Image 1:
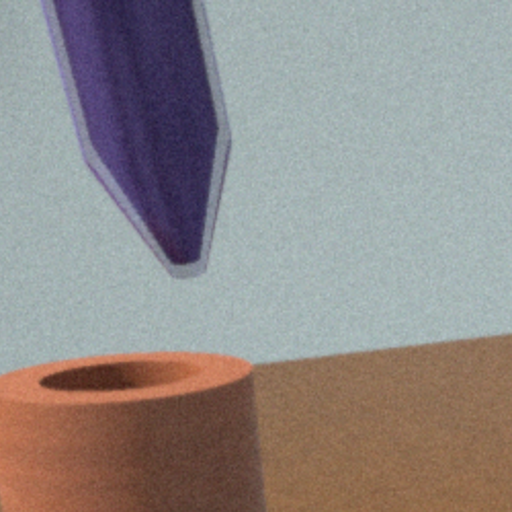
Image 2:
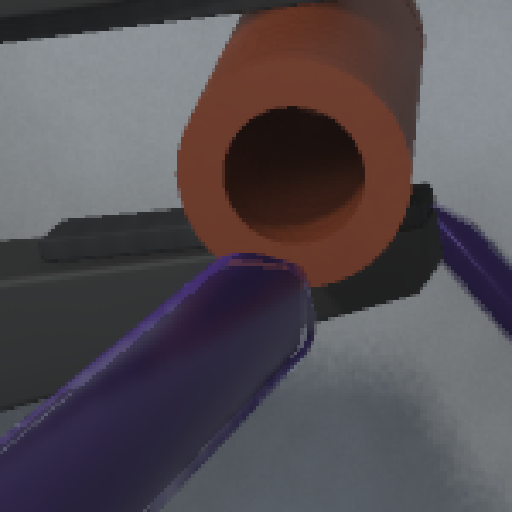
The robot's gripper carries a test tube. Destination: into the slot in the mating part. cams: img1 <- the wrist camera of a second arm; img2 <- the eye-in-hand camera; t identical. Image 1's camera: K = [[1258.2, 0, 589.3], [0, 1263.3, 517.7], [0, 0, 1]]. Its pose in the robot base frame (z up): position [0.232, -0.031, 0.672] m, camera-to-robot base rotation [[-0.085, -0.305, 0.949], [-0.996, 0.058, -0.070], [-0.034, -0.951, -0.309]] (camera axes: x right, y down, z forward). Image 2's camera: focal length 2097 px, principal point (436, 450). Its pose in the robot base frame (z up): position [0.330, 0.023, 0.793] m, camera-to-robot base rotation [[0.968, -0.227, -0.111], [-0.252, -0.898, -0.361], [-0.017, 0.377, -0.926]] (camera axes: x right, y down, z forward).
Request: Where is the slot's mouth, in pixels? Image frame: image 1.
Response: (121, 375)

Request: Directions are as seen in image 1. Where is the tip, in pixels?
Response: (188, 272)

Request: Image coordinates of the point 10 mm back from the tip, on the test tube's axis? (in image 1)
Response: (147, 100)

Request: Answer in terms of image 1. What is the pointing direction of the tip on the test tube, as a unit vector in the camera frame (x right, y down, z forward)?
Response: [0.05, 0.84, 0.54]

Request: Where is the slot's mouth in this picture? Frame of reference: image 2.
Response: (294, 176)

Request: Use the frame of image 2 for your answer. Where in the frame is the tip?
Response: (292, 278)

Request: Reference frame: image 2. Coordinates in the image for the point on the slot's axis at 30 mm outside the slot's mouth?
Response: (250, 330)

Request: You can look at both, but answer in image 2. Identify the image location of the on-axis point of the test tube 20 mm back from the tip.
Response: (173, 389)

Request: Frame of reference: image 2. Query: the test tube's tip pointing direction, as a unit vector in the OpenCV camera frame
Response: [0.27, -0.38, 0.88]

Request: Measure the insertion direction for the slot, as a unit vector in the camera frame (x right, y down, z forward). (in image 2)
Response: [0.01, -0.39, 0.92]

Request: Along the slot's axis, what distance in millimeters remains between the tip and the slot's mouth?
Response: 6.2 mm

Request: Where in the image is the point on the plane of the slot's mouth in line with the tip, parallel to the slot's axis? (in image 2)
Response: (299, 248)

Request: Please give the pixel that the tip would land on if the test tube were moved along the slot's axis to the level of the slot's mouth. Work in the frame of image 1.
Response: (200, 376)

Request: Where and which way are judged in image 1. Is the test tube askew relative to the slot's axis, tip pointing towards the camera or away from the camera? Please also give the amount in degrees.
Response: 13° away

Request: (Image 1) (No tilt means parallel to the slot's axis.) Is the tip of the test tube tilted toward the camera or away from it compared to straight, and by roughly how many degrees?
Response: Away from the camera, 13°

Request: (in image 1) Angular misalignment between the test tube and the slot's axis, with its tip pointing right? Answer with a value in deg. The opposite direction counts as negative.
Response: 7

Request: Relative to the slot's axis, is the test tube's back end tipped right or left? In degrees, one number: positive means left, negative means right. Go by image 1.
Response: 7

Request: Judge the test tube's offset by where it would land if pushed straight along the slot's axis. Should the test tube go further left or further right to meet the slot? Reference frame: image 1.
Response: left

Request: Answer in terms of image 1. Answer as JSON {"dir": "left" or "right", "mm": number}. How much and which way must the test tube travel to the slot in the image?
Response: {"dir": "left", "mm": 4.5}

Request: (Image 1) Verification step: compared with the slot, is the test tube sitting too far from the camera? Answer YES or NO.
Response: NO

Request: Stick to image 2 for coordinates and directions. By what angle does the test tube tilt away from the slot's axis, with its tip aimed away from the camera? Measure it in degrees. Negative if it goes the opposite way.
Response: -5
